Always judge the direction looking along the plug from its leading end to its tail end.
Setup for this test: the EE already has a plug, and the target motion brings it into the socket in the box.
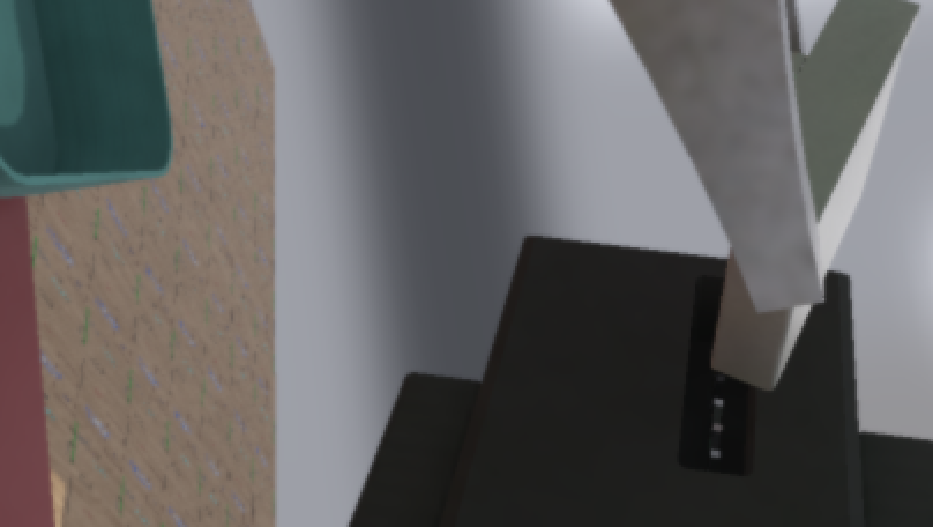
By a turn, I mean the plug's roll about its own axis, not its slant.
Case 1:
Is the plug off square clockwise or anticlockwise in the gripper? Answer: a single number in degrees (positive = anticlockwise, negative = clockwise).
+18
